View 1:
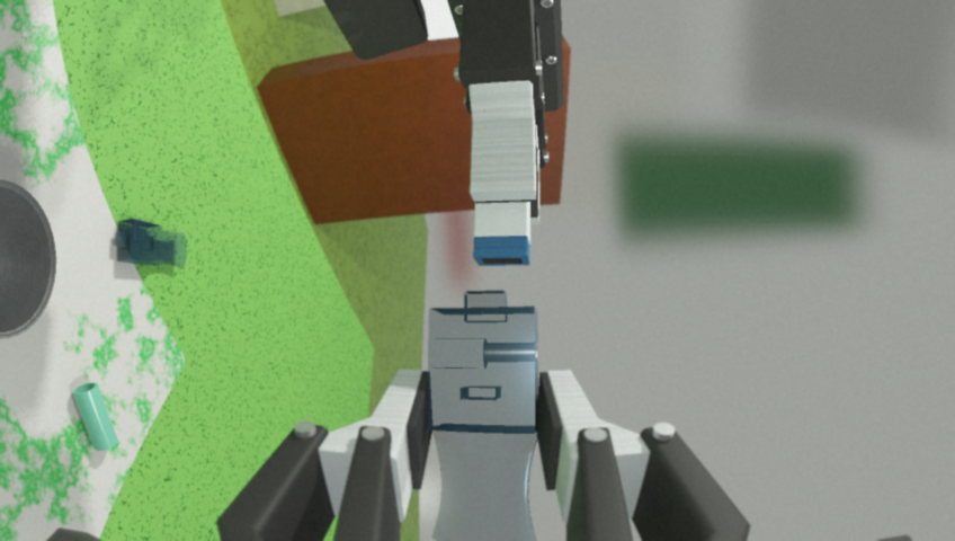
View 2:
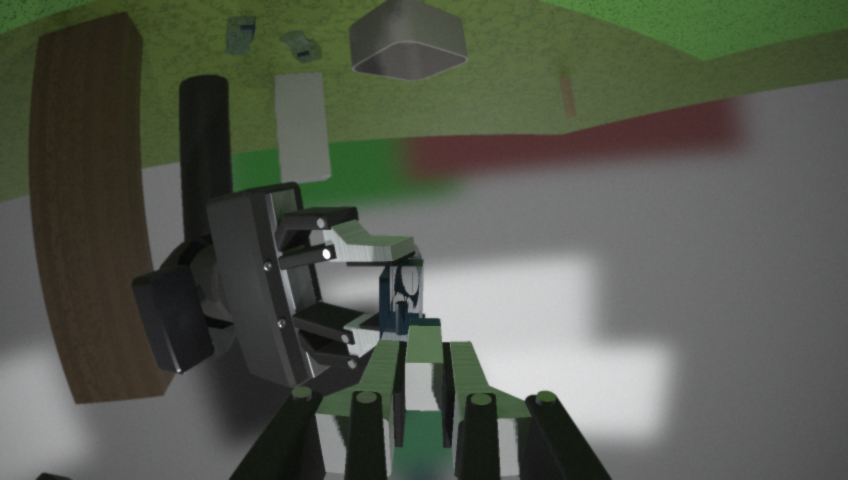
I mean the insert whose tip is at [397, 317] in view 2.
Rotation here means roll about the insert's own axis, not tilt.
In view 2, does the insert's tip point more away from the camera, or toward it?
toward

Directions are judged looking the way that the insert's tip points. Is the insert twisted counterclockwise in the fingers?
yes
